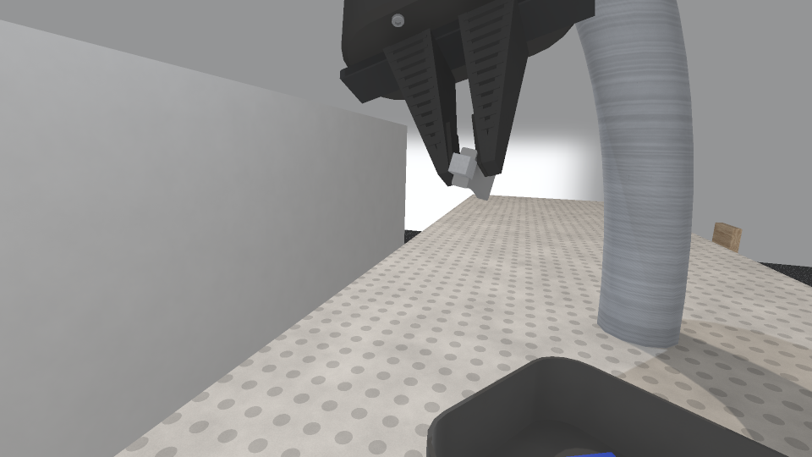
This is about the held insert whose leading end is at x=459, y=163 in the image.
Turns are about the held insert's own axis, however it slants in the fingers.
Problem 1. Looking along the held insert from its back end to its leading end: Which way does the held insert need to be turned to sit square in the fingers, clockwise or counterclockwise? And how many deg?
Clockwise, 27 deg
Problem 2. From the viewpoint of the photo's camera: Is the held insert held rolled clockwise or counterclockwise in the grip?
Clockwise
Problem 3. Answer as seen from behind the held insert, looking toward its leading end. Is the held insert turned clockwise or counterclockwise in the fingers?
Counterclockwise
